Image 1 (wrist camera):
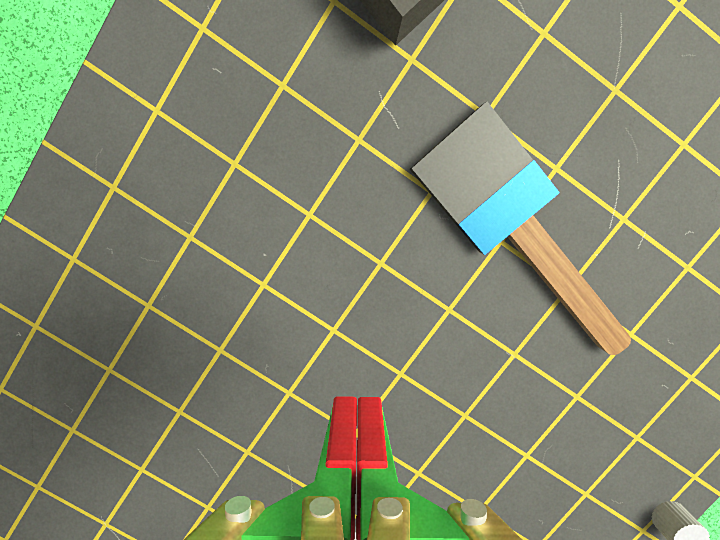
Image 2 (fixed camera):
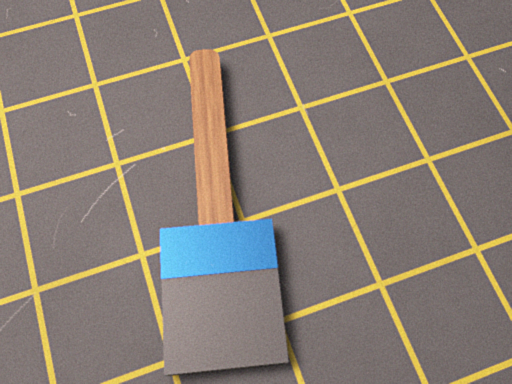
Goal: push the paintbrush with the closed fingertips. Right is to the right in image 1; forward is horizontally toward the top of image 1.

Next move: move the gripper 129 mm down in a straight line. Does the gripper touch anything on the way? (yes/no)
no
